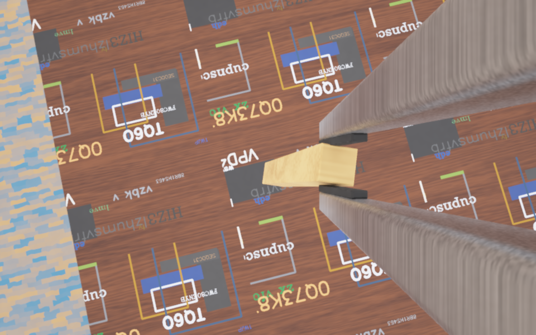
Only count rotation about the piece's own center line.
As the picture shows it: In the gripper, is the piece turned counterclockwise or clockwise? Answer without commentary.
Clockwise
